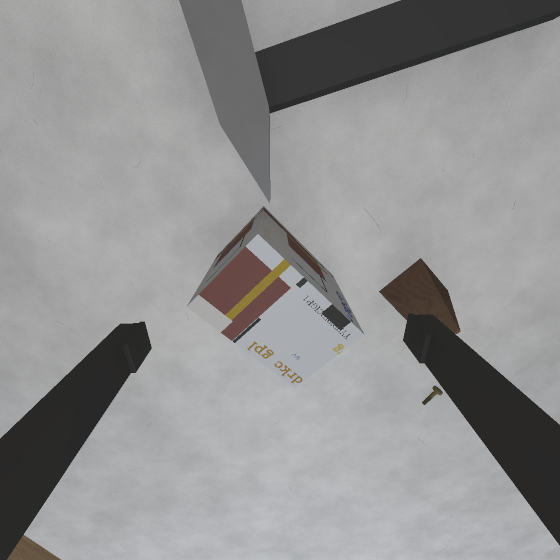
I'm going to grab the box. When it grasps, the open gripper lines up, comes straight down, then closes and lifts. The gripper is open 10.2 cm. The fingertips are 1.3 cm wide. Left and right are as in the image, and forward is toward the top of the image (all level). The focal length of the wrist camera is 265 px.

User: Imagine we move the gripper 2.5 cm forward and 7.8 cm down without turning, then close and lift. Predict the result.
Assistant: It slips out as the fingers close.

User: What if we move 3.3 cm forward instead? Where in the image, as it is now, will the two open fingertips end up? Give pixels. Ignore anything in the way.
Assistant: [129, 255] and [423, 247]

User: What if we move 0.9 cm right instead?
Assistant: [172, 334] and [427, 326]

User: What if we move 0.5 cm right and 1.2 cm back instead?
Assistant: [167, 359] and [411, 351]
